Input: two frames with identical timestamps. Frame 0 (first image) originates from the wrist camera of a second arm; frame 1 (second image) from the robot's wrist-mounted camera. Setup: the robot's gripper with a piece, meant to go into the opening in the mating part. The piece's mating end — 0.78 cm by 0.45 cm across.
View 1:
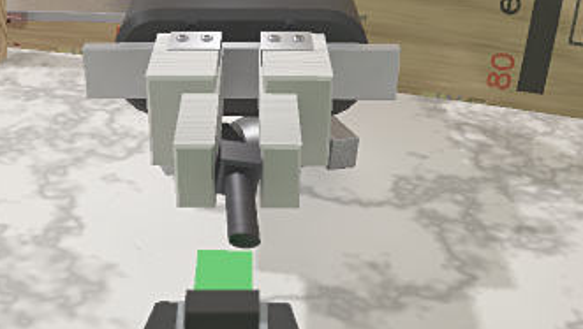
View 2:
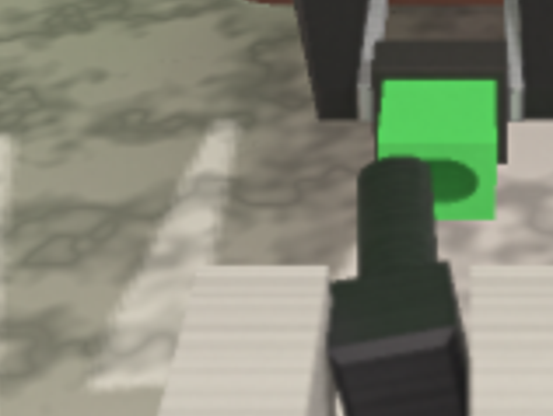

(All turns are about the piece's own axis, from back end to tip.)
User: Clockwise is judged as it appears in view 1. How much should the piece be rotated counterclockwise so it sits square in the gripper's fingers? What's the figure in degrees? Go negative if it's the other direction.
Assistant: +10
